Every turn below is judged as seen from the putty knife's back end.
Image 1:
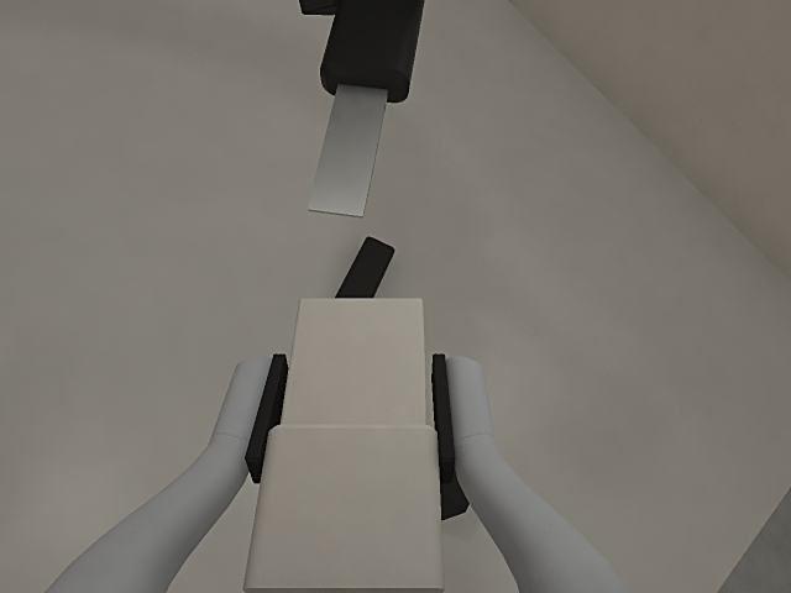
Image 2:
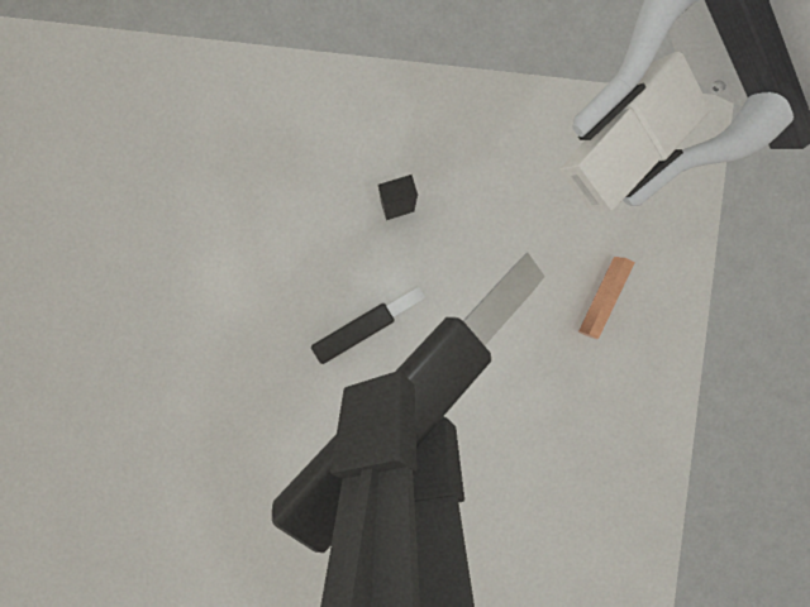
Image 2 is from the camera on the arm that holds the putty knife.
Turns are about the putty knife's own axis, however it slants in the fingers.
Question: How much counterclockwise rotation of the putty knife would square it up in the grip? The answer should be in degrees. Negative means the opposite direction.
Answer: -21.8
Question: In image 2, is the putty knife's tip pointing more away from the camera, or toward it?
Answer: away
